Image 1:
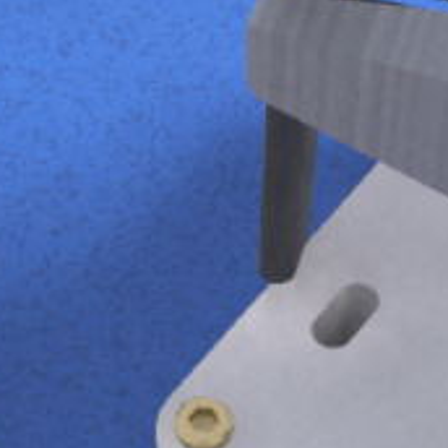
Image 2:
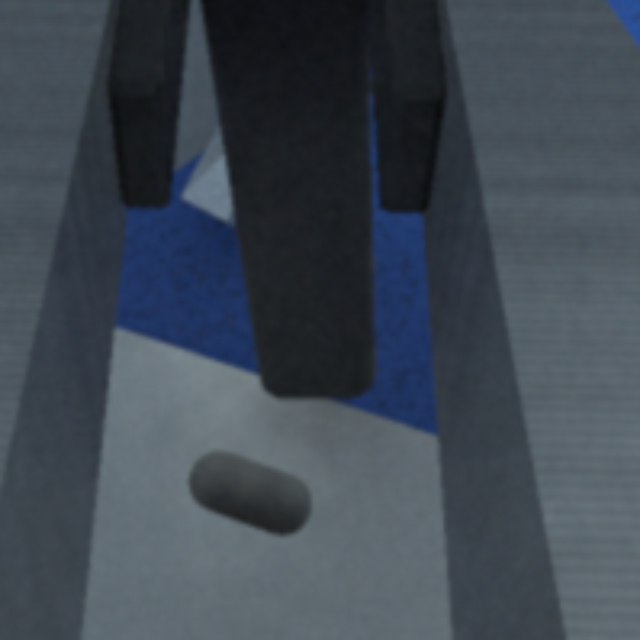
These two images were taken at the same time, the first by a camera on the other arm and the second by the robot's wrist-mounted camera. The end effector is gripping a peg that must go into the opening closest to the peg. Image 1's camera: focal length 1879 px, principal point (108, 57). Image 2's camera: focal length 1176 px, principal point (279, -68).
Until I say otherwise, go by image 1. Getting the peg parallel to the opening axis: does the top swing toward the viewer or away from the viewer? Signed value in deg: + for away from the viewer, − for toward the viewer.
5
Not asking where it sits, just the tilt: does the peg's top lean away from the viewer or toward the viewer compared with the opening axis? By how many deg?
Toward, 5°
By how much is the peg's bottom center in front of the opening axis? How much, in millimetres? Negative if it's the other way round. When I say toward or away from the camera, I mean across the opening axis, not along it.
-7
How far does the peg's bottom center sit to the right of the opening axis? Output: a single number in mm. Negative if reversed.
-8
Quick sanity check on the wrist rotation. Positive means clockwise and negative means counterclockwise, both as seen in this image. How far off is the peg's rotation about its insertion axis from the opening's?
-19°
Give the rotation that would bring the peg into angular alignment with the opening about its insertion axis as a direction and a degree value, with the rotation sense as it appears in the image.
clockwise 19 deg
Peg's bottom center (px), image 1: (283, 250)
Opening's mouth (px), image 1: (345, 315)
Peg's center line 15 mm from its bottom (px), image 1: (288, 178)
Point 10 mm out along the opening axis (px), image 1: (349, 262)
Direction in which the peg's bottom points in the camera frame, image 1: [0.04, 0.61, 0.79]
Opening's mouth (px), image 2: (250, 492)
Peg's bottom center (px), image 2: (317, 374)
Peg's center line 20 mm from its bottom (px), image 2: (305, 241)
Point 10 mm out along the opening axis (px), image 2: (250, 430)
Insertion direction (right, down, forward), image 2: [-0.01, 0.76, 0.65]
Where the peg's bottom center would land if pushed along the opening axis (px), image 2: (316, 386)
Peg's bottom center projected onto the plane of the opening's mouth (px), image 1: (283, 259)
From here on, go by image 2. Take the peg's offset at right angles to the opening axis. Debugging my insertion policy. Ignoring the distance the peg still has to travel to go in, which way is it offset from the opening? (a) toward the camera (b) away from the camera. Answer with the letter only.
b
